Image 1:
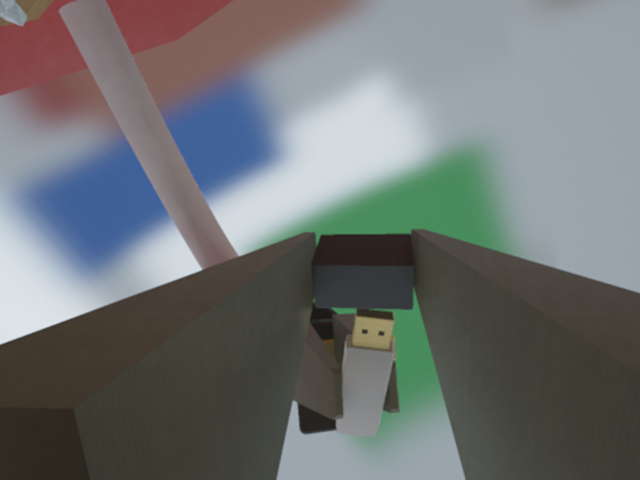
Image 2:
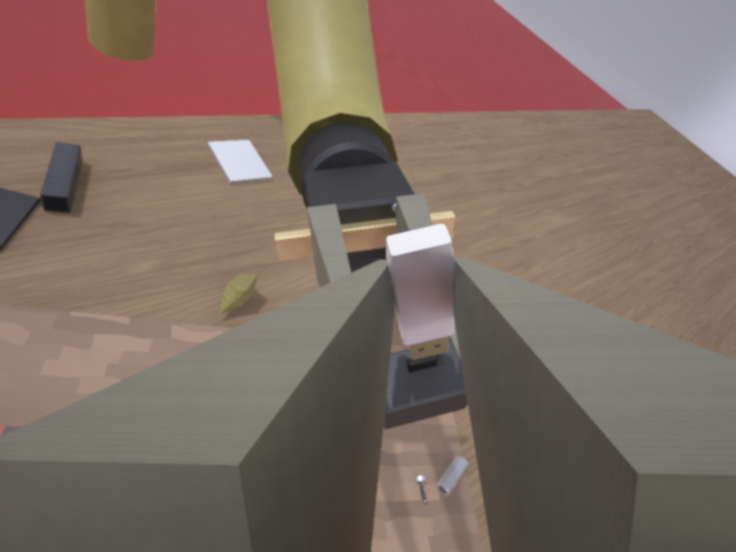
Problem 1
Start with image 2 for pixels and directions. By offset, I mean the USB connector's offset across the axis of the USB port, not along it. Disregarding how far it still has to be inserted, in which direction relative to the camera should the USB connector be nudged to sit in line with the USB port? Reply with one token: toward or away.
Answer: toward

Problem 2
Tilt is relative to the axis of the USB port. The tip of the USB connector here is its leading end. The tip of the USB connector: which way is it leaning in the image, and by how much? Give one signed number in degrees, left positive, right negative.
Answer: -9.5°

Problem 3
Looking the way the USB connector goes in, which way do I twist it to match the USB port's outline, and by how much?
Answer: Counterclockwise, 4.7°

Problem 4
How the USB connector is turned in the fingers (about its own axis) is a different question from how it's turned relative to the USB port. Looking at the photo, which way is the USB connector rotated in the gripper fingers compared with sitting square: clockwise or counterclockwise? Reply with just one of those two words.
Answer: counterclockwise
